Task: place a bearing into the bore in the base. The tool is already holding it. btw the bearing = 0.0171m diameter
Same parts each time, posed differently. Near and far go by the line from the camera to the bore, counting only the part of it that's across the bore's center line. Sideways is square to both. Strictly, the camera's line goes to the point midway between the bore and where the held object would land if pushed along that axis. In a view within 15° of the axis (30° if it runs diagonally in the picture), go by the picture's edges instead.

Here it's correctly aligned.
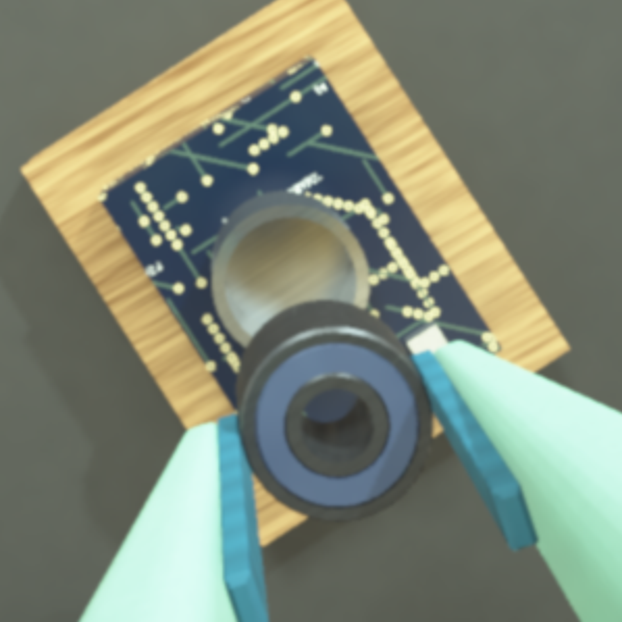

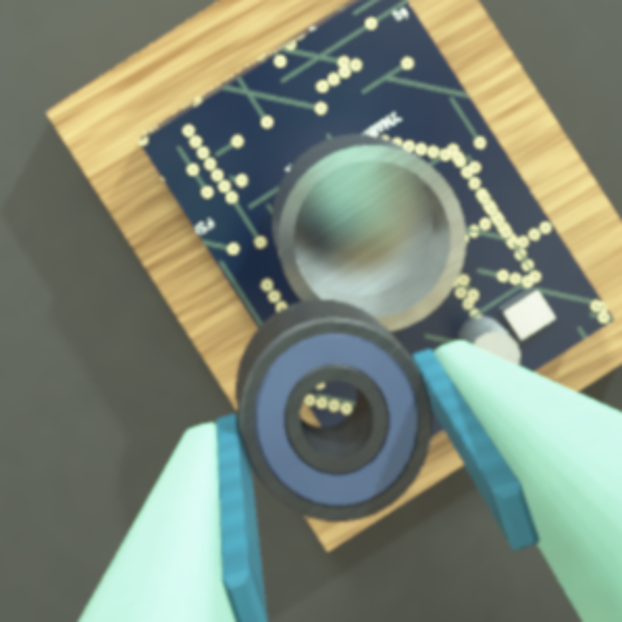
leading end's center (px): (323,391)

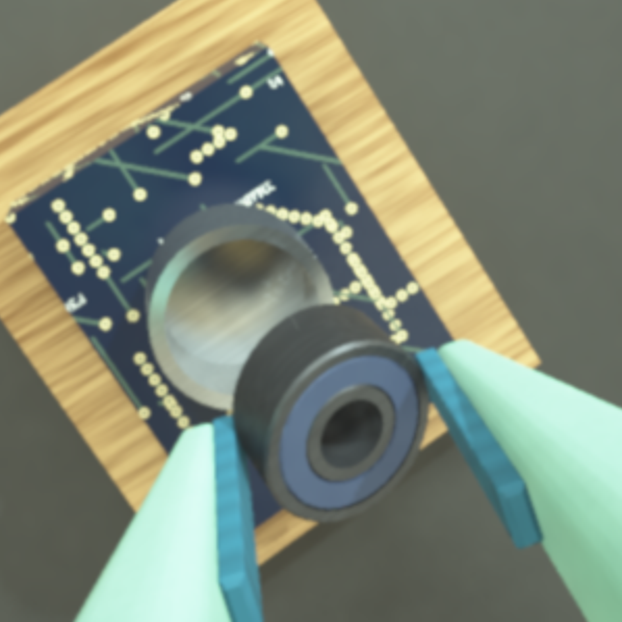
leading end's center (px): (312,388)

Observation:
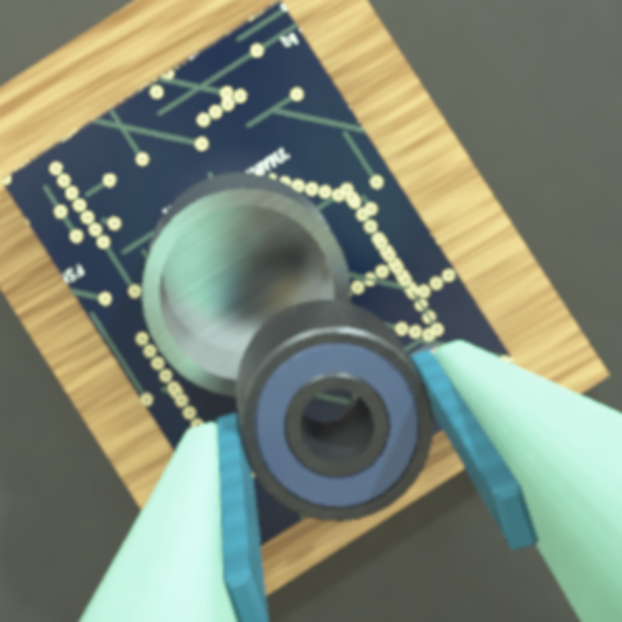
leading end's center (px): (324,388)

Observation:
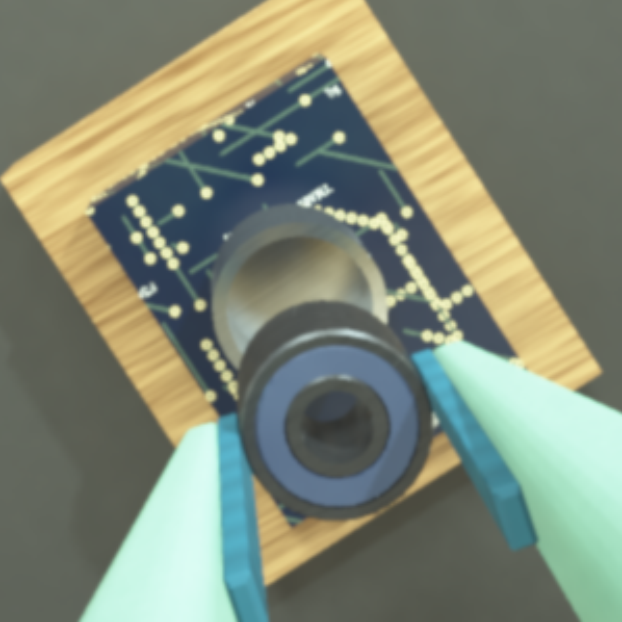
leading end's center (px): (324,387)

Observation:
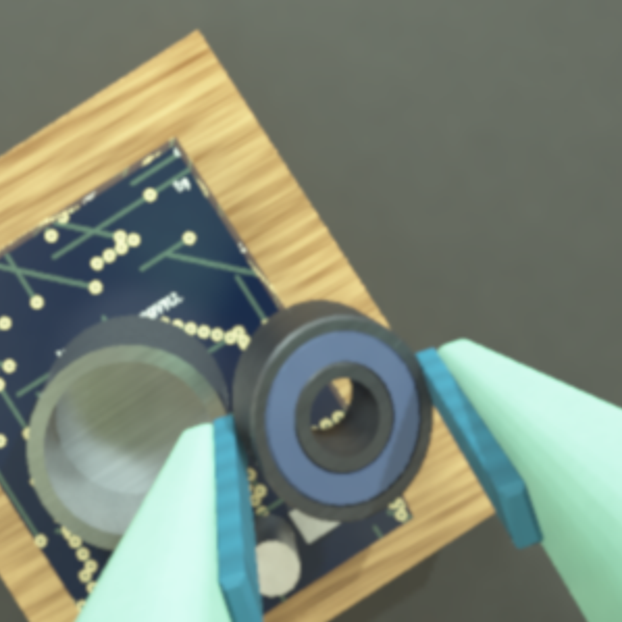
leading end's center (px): (318,392)

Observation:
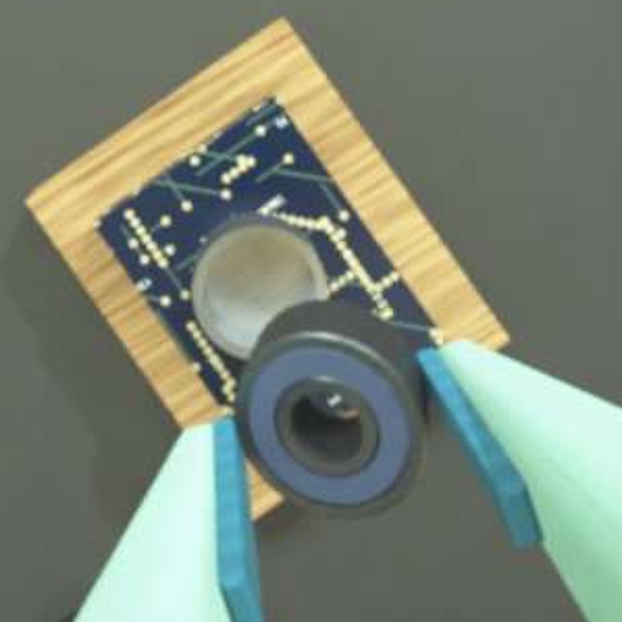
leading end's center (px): (336,385)

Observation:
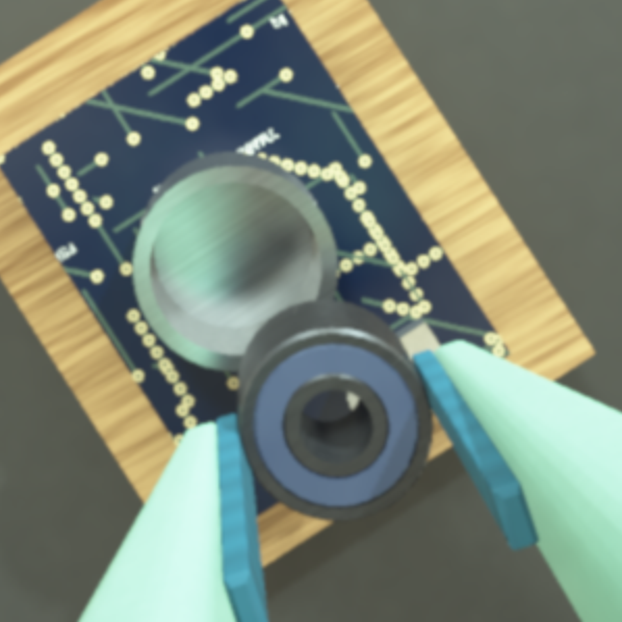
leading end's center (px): (326,387)
